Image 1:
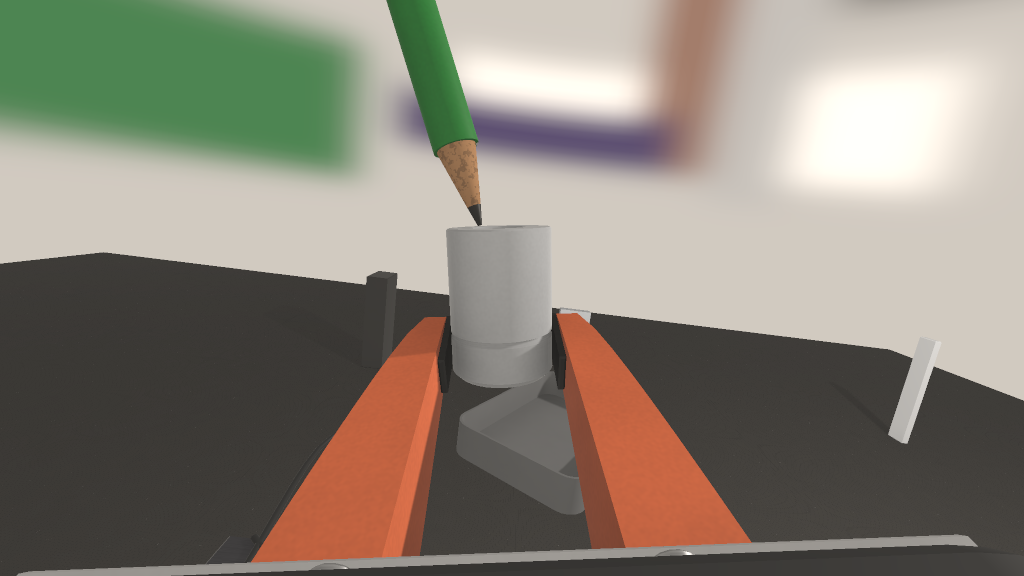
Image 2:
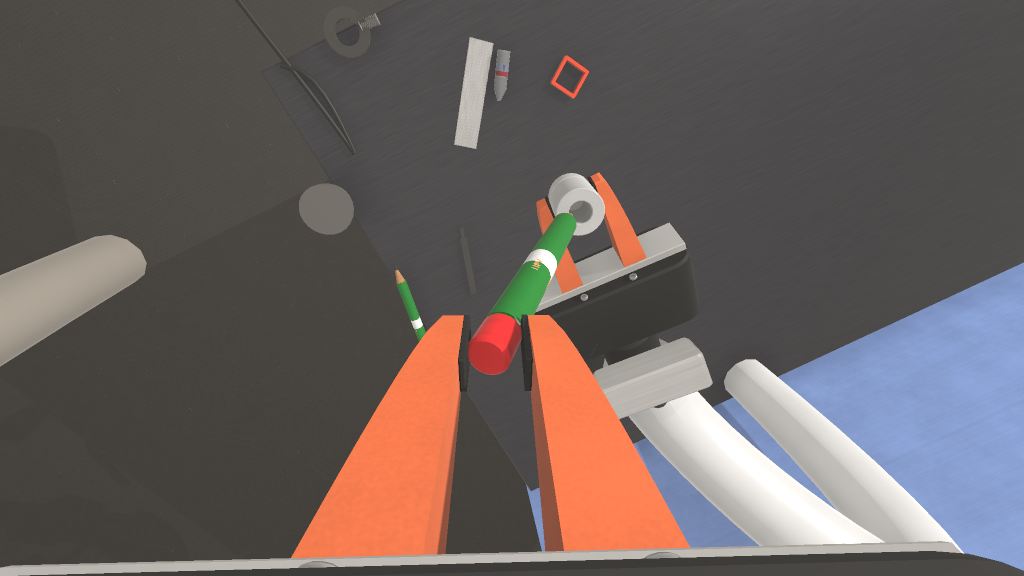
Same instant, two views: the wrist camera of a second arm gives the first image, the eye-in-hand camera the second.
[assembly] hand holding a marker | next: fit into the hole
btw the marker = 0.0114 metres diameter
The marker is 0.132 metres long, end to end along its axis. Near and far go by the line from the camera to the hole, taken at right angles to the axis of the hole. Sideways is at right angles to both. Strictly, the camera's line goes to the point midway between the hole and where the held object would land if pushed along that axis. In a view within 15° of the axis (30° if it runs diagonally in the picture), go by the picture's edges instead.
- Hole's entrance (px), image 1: (498,227)
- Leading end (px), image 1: (479,225)
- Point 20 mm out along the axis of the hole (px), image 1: (496,140)
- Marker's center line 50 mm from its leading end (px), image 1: (419,27)
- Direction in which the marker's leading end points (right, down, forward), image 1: [0.29, 0.96, 0.03]
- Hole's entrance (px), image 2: (580,212)
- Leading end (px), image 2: (571,213)
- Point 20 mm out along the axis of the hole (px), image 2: (588,225)
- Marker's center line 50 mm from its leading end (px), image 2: (552,245)
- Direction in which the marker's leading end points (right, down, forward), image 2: [0.28, -0.42, 0.86]
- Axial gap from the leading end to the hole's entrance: 1 mm
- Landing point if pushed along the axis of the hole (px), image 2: (570,213)
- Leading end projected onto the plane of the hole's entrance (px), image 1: (480,227)
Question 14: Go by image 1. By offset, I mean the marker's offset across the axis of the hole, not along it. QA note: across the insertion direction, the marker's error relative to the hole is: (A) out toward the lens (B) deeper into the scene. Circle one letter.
B
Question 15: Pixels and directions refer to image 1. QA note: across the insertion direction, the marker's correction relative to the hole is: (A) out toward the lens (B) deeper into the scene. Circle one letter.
A
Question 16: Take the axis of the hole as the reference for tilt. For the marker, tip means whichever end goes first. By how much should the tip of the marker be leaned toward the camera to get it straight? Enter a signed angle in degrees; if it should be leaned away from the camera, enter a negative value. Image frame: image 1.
-9.7°
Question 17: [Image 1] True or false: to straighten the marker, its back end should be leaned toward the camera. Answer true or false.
true
